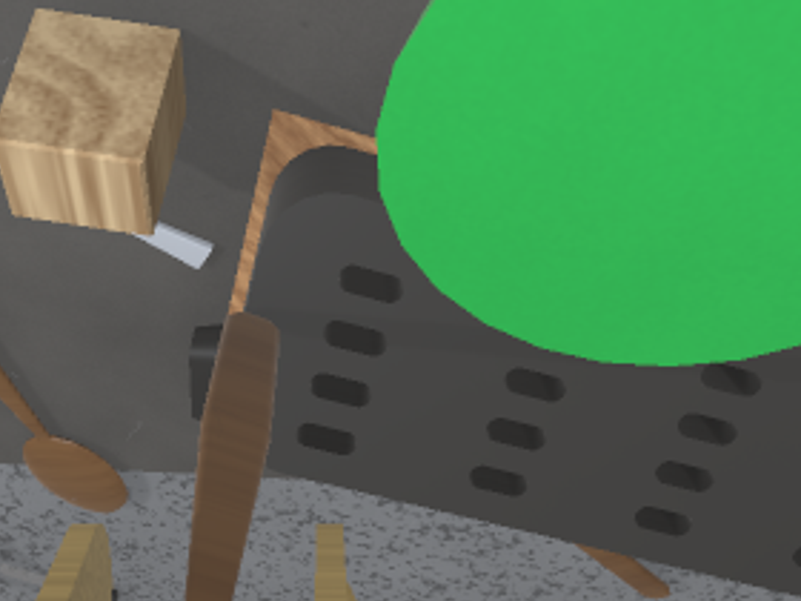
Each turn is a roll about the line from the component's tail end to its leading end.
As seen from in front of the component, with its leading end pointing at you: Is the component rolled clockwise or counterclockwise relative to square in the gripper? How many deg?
counterclockwise, 18.8 deg
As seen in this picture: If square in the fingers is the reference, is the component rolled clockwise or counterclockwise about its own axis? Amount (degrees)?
clockwise, 18.8 deg
